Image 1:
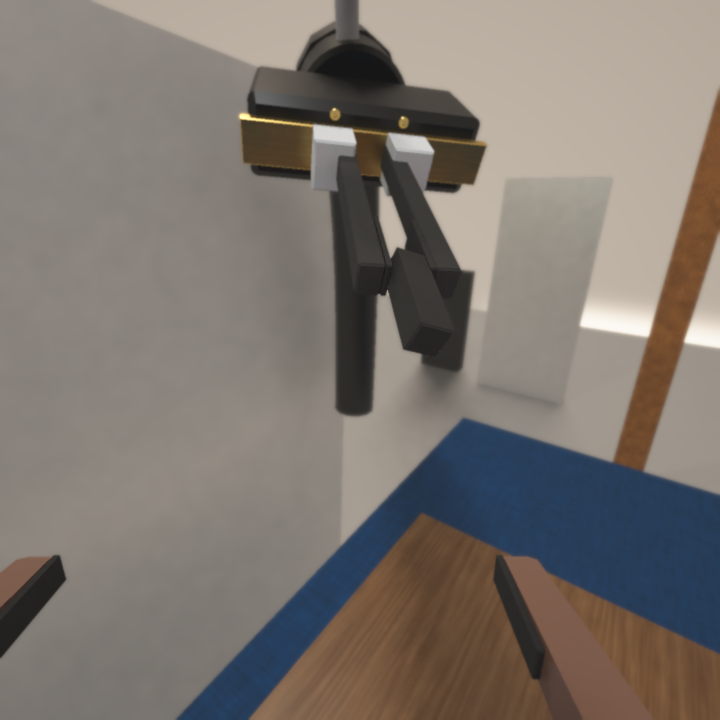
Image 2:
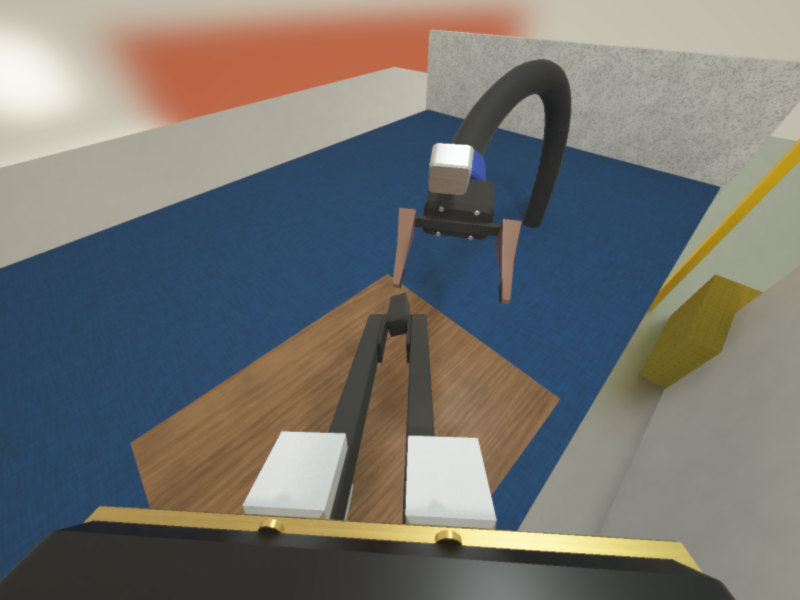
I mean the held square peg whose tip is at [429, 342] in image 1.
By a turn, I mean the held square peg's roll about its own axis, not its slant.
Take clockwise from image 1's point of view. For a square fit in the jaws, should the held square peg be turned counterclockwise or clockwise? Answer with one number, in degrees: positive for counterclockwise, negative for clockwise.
15
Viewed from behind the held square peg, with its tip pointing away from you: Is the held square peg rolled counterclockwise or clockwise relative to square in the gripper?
Counterclockwise
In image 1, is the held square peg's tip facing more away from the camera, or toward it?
Toward
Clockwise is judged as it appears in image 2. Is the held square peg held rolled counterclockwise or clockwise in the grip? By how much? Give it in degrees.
15° counterclockwise
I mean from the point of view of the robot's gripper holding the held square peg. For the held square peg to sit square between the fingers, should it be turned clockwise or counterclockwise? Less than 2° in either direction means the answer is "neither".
Clockwise
